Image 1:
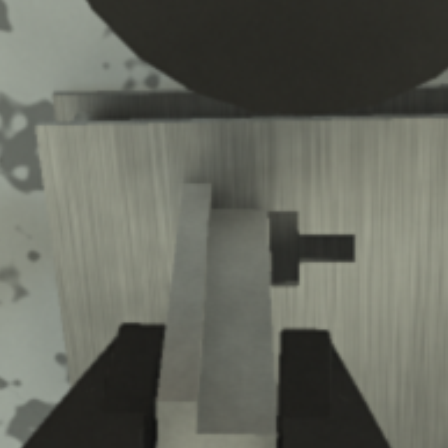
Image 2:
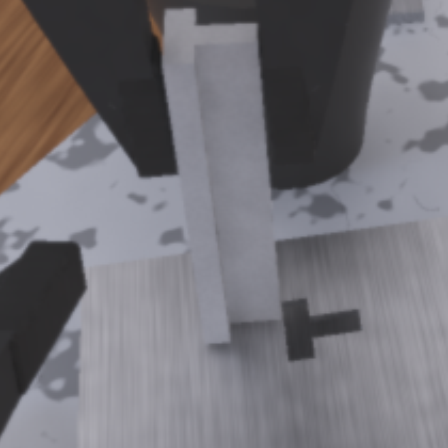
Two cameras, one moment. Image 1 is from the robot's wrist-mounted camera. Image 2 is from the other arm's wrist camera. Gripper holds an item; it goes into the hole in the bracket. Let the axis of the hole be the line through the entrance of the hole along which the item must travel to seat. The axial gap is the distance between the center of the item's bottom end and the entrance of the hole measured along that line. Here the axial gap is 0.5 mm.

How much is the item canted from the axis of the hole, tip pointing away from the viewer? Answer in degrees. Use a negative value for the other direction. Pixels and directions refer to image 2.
-1
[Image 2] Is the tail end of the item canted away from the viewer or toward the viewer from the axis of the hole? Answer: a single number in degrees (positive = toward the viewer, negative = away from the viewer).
-1
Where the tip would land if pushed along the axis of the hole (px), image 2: (243, 314)
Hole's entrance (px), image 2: (322, 325)
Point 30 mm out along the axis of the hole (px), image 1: (313, 341)
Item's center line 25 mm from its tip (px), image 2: (232, 220)
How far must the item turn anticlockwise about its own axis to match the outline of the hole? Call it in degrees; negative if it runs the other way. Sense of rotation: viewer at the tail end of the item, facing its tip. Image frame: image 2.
3
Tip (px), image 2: (242, 312)
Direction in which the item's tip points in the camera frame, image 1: [-0.02, -0.45, 0.89]
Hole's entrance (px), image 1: (312, 248)
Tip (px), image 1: (225, 222)
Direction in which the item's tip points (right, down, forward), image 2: [-0.06, 0.72, 0.69]
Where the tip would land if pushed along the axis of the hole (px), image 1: (225, 221)
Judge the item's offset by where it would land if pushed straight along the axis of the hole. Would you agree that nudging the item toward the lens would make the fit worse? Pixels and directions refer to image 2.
No
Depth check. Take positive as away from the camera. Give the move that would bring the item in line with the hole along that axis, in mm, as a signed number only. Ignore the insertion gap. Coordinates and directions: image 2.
-6
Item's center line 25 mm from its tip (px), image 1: (222, 291)
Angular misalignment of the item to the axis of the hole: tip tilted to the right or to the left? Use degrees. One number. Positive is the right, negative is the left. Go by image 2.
-3
